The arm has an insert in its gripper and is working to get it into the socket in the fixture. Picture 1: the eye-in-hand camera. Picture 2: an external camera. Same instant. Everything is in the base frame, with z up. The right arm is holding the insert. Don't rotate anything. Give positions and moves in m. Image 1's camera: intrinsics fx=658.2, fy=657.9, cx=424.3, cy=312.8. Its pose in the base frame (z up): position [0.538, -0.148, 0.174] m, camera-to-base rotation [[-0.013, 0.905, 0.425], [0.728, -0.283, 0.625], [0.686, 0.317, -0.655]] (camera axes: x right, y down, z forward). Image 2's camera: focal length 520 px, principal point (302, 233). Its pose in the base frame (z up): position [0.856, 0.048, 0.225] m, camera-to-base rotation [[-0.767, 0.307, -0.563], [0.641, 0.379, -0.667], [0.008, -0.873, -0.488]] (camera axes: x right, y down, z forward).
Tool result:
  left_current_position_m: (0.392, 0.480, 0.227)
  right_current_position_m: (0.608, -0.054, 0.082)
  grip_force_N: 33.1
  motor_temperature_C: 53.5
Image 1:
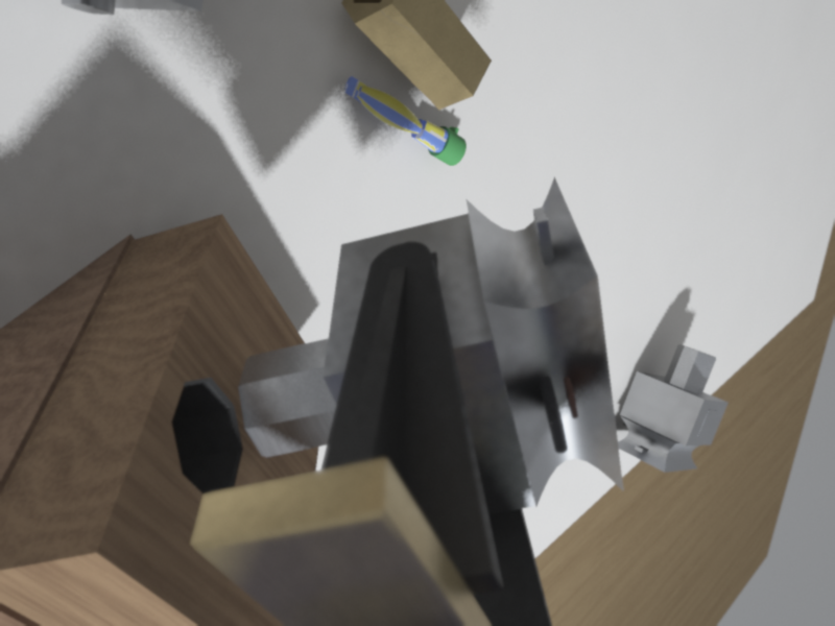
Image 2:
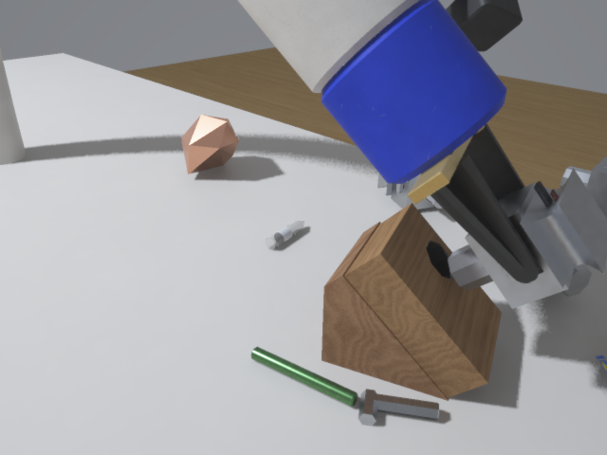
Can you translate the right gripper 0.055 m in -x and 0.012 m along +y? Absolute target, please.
(0.553, -0.042, 0.082)
